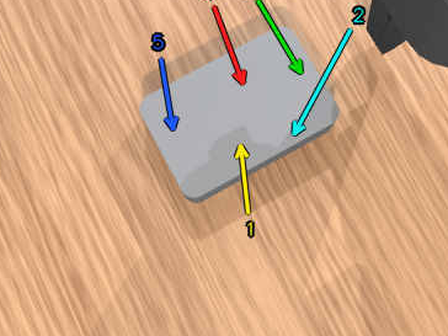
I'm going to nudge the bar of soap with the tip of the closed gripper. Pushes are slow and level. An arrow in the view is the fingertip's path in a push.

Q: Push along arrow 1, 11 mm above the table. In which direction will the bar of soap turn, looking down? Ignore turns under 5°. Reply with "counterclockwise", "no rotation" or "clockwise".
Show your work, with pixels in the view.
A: The push goes from (248, 212) to (240, 146).
In the view, it goes mostly up.
The center of mass is at (238, 114).
The push's line passes through the center of mass.
Pushing up, through the center of mass, slides it with almost no turn.
Answer: no rotation
